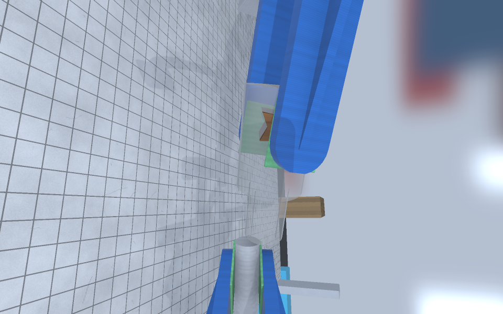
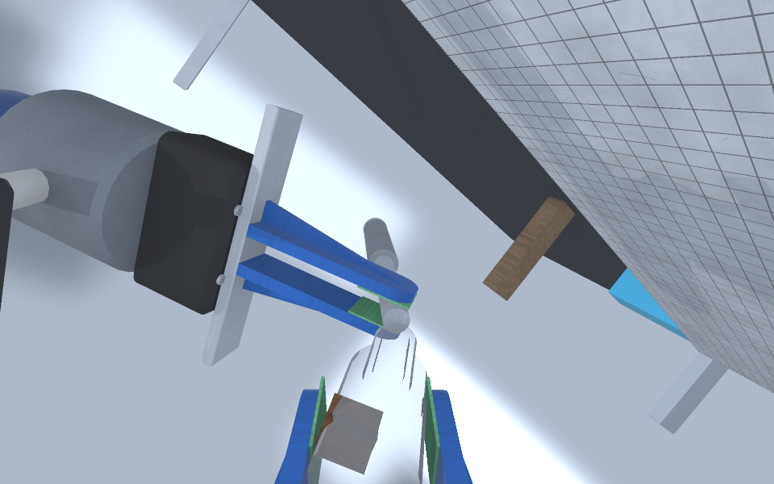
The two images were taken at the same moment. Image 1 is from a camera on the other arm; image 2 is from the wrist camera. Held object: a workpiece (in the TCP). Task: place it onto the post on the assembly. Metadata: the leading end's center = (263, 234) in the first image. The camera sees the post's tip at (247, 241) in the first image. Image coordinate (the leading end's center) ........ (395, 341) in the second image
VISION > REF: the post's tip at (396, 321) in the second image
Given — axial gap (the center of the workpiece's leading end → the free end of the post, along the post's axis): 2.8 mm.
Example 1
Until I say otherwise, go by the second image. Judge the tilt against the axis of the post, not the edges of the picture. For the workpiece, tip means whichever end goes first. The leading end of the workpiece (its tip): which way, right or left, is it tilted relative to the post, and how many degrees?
Right, 13°
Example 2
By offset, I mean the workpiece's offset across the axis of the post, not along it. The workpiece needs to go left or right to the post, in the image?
Right
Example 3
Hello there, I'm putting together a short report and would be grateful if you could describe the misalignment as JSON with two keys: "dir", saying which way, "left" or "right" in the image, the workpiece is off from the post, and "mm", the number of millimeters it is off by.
{"dir": "left", "mm": 2}
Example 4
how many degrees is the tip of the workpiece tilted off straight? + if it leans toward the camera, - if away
-3°
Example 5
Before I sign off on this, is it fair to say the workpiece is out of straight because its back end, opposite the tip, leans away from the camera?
No
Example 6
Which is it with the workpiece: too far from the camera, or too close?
Too far from the camera, 7 mm.
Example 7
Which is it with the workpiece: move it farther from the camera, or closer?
Move it closer to the camera, 7 mm.
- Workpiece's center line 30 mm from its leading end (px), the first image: (270, 175)
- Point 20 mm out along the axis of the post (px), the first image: (248, 199)
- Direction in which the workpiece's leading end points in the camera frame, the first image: [-0.09, 0.95, 0.31]
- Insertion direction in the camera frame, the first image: [-0.02, 0.99, 0.10]
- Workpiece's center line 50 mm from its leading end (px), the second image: (375, 432)
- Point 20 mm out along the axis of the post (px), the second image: (402, 348)
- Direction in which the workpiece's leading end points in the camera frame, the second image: [0.14, -0.29, 0.95]
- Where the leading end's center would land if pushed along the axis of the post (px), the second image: (394, 337)
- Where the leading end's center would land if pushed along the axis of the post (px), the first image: (263, 239)
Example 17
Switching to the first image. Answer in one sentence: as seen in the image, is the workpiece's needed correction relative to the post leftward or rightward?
Its needed correction is leftward.
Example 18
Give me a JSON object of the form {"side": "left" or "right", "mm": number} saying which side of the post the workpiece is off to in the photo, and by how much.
{"side": "right", "mm": 7}
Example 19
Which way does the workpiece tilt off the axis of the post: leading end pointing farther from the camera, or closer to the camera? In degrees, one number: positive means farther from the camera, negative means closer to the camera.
13
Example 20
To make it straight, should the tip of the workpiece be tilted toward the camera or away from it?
The tip should be tilted 13° toward the camera.
